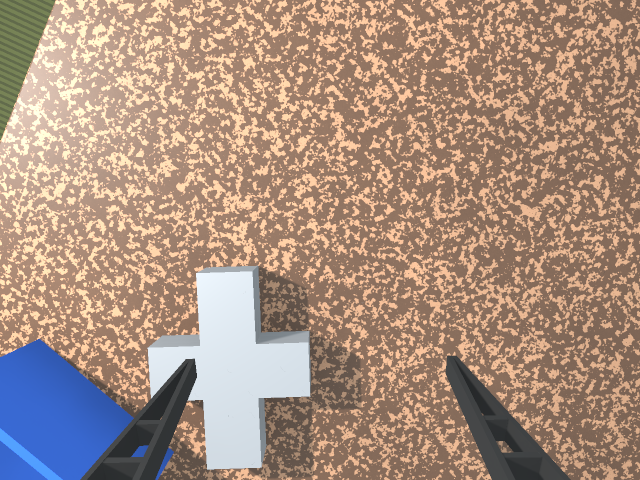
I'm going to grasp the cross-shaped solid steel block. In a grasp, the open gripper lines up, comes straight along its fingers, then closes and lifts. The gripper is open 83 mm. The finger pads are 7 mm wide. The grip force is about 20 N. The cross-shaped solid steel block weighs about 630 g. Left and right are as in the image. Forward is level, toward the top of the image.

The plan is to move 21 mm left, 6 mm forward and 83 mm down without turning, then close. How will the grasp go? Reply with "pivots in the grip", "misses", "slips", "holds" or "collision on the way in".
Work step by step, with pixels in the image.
Open fingertips: (199, 297) and (359, 295)
Their height above the table: 4 mm
Way in: clear.
The fingers overlap it by 17 mm from their tips.
Width at the pads: 31 mm
Once gripped, the pads press on it about 15° from head-on.
Weight: about 630 g
Center of mass: (233, 364)
That's more twist than the pads can resist.
Answer: pivots in the grip

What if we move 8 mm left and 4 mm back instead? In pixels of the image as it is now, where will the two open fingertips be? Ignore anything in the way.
(171, 379) and (421, 376)

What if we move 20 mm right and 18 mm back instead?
(256, 421) and (503, 417)

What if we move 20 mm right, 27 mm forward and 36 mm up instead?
(232, 313) and (573, 309)
